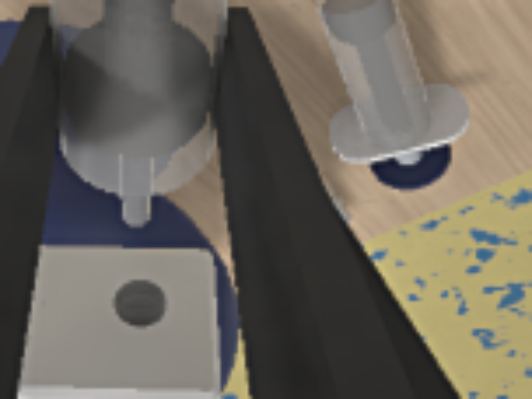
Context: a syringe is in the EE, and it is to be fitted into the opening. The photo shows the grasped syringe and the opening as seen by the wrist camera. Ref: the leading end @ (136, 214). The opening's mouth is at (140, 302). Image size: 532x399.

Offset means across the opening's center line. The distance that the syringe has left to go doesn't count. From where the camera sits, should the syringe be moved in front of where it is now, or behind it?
in front
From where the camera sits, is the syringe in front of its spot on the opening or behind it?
behind
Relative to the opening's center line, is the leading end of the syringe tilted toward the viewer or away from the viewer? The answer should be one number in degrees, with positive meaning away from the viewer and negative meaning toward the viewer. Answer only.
4
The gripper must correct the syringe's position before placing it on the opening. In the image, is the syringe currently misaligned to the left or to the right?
To the left
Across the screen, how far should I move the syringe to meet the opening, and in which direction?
0.8 mm to the right
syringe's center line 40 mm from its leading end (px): (138, 15)
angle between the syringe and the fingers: 64 deg
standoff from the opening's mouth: 11.5 mm
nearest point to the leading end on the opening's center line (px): (141, 254)
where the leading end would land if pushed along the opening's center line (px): (135, 263)
